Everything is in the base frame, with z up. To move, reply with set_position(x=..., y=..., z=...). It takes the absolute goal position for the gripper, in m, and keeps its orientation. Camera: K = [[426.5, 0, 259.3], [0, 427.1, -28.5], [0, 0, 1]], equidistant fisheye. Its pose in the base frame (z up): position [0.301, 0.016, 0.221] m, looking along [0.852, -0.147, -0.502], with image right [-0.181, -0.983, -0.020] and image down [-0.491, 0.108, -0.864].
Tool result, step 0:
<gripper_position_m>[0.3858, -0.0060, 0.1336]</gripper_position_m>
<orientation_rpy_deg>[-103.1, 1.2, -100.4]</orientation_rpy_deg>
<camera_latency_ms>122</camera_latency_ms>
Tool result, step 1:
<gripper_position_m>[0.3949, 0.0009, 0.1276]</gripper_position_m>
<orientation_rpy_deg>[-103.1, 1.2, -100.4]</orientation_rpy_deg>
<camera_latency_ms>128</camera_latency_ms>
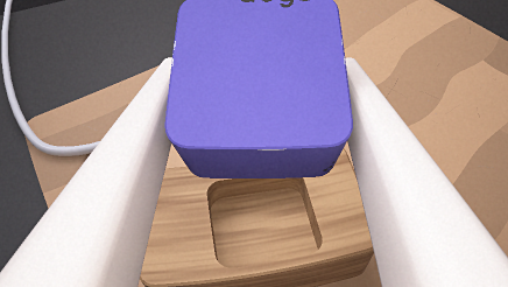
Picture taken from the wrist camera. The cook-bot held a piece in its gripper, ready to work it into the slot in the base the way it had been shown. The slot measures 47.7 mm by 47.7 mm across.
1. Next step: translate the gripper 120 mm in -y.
set_position(x=0.3949, y=-0.1191, z=0.1276)
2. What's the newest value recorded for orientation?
[-103.1, 1.2, -100.4]
